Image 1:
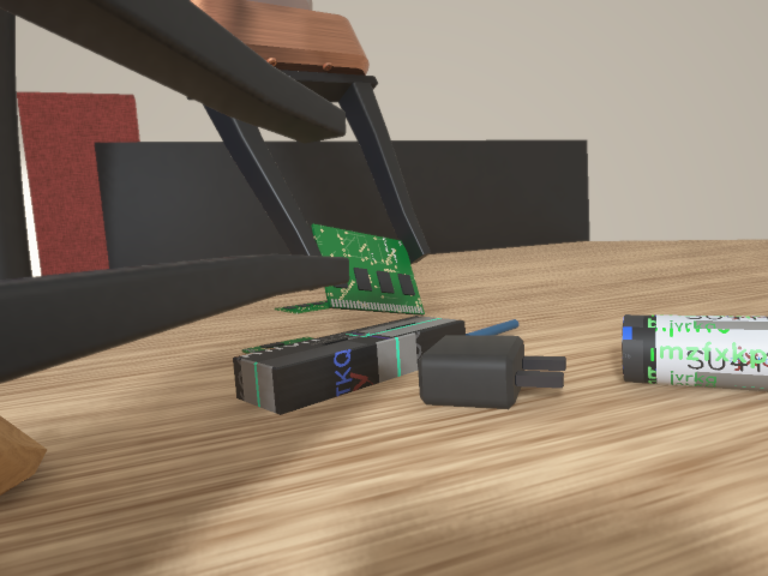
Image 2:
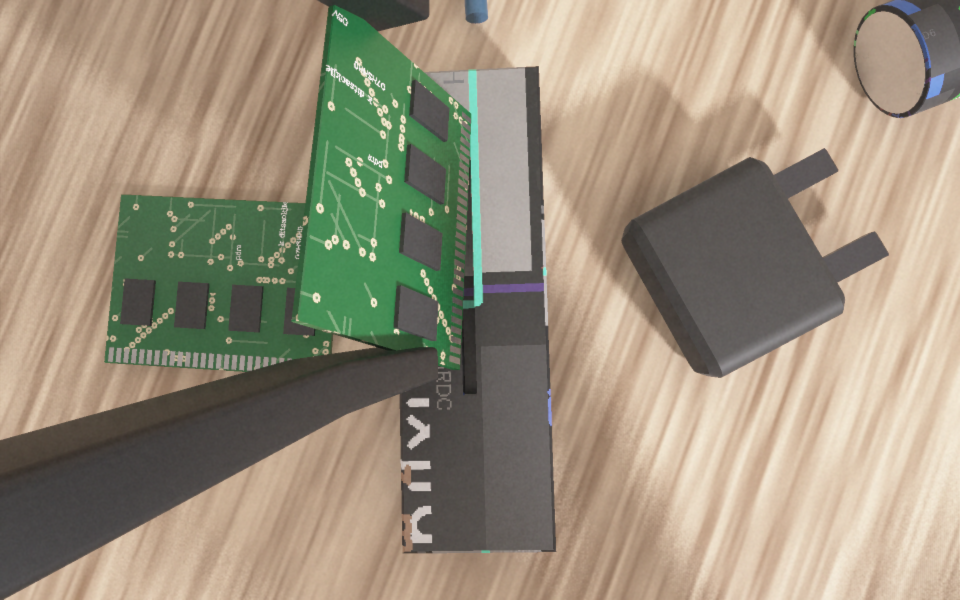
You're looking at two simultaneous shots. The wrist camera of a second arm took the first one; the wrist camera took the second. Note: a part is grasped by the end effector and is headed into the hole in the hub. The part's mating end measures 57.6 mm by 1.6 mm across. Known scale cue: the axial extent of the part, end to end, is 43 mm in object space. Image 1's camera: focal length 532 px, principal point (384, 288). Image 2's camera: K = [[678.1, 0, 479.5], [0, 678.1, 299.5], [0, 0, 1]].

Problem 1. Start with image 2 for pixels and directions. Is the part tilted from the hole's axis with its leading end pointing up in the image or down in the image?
Down
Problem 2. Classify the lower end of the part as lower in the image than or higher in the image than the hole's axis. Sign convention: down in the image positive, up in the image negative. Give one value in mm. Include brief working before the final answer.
Leading end at (463, 235), hole at (466, 263)
Gap along the axis ≈ 9.3 mm
Pushed straight in, it lands at (466, 242)
Its miss has a component of 20.3 px up in the image
Scale that way ≈ 4.4 px/mm
Offset = 20.3 / 4.4 = 4.6 mm
=> -4.6
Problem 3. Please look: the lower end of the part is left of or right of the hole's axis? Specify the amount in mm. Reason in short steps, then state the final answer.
Leading end at (463, 235), hole at (466, 263)
Gap along the axis ≈ 9.3 mm
Pushed straight in, it lands at (466, 242)
Its miss has a component of 0.3 px right
Scale that way ≈ 4.43 px/mm
Offset = 0.3 / 4.43 = 0.1 mm
=> 0.1 mm right
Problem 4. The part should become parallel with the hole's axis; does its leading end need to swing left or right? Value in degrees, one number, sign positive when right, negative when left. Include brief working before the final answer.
Leading end at (463, 235)
30 mm back along its center line: (369, 179)
If it were straight, that would be at (448, 205)
The difference has a component of 83.4 px left
At about 5.77 px/mm, that's 83.4 / 5.77 = 14.5 mm
Its top leans asin(14.5 / 30) = 29° that way, so its leading end points right
=> -29
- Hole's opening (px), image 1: (374, 332)
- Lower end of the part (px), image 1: (380, 311)
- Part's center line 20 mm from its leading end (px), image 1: (371, 274)
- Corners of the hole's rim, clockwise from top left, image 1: (321, 344), (415, 322), (420, 322), (325, 345)
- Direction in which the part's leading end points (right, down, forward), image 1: [0.23, 0.89, -0.40]
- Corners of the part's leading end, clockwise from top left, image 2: (466, 119), (472, 117), (460, 365), (454, 366)
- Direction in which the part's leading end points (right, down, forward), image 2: [0.53, 0.25, 0.81]
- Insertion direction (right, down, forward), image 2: [0.06, 0.08, 1.00]
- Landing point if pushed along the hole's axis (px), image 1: (381, 331)
